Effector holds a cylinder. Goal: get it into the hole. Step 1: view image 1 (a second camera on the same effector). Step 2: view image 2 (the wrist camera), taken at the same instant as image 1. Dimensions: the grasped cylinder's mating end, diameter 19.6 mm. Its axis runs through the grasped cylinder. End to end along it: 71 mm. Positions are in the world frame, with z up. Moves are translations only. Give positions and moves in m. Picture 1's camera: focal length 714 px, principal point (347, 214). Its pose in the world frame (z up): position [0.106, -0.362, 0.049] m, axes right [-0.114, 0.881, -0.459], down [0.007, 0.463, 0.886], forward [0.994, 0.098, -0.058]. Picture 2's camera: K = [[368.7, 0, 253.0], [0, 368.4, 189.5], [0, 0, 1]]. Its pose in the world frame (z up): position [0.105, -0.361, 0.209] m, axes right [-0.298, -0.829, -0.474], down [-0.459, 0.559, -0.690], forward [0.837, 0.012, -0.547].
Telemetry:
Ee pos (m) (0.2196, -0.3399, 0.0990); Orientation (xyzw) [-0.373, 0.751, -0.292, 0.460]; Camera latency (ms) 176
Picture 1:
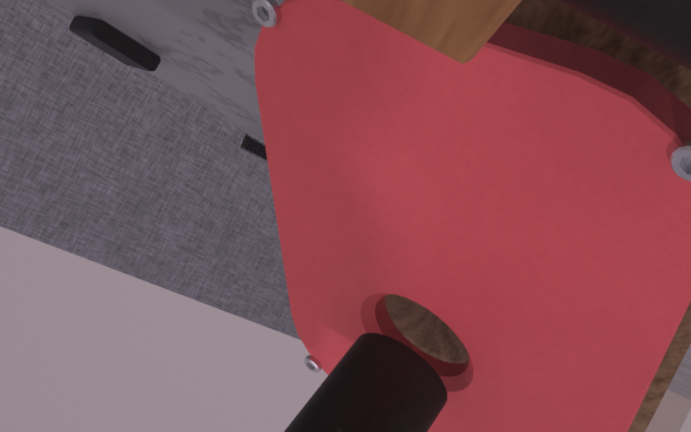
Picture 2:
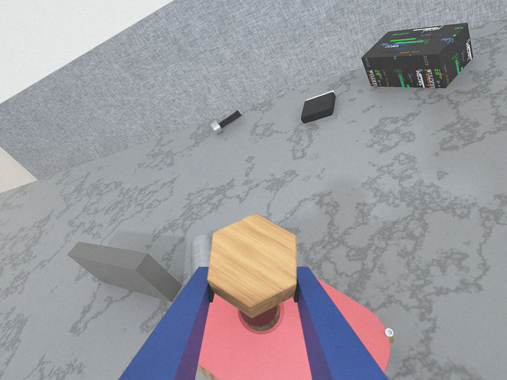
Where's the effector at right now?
(0.2196, -0.3399, 0.0990)

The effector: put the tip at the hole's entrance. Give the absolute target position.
(0.2217, -0.3393, 0.0934)

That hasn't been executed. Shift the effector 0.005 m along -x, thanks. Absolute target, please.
(0.2146, -0.3399, 0.0990)
